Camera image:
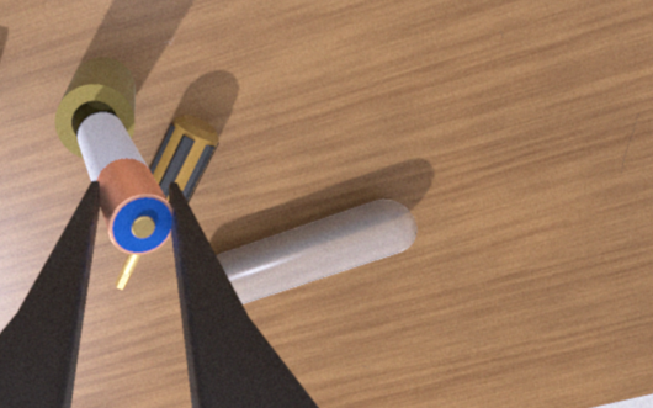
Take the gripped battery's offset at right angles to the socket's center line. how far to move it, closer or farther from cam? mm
closer, 2.0 mm
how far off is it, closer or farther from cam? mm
farther, 2.0 mm
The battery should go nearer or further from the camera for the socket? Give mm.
Nearer, 2.0 mm.
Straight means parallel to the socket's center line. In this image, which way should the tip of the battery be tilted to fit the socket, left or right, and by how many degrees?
Right, 14 degrees
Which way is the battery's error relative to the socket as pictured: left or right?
Right
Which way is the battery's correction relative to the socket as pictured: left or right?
Left
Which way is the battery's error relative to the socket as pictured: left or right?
Right
